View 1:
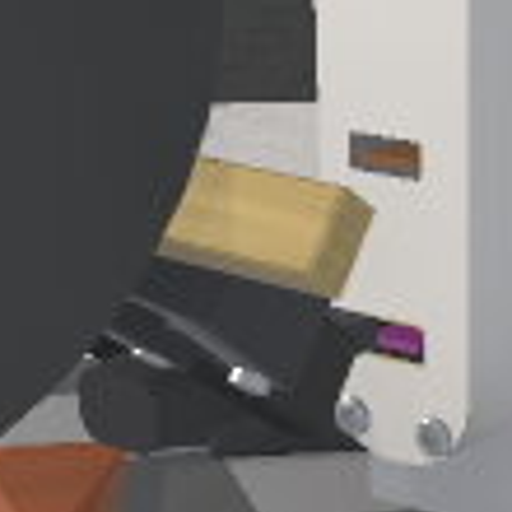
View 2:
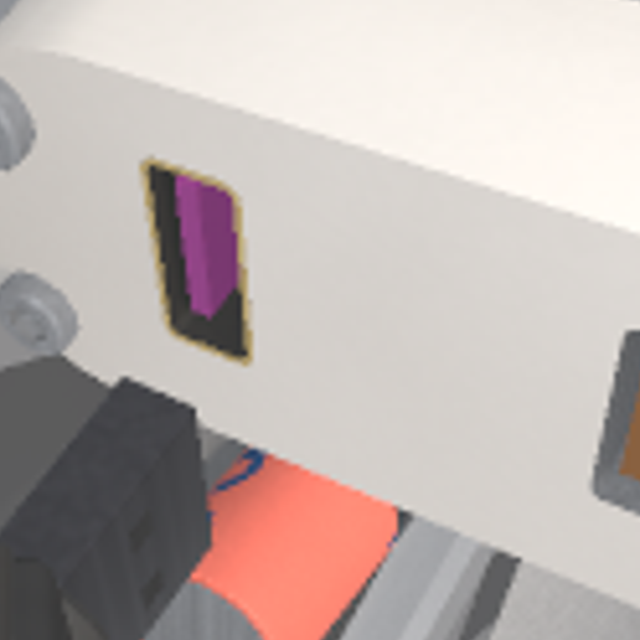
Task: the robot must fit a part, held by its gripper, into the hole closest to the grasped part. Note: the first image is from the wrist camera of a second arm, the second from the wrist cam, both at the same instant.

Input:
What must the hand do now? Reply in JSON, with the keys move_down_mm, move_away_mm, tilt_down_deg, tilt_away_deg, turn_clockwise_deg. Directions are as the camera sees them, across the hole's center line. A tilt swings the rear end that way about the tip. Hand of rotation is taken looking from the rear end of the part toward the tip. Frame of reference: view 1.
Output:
{"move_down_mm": 4.0, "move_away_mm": 3.5, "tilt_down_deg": -1, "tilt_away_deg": 0, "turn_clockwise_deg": -1}
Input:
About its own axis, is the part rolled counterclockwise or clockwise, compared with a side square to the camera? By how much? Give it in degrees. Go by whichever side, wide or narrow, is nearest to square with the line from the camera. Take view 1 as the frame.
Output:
Clockwise, 27 deg
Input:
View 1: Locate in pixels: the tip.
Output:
(344, 323)
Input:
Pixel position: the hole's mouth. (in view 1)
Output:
(387, 338)
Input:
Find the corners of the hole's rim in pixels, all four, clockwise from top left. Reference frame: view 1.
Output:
(352, 313), (422, 329), (423, 365), (353, 348)
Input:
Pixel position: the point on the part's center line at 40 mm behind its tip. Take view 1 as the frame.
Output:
(139, 403)
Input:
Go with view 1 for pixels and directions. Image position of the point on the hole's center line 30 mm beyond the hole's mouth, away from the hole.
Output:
(245, 393)
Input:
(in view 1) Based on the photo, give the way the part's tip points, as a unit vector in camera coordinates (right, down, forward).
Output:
[0.59, -0.37, 0.72]
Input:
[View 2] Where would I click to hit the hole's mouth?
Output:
(199, 267)
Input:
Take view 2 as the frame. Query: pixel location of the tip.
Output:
(171, 463)
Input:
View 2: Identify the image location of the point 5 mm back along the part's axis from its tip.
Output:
(118, 533)
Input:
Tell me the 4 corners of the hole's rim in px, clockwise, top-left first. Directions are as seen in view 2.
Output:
(146, 162), (232, 191), (248, 362), (171, 332)
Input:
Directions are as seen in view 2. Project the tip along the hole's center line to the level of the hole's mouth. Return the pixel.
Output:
(282, 315)
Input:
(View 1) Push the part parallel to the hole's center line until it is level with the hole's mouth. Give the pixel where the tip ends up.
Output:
(394, 305)
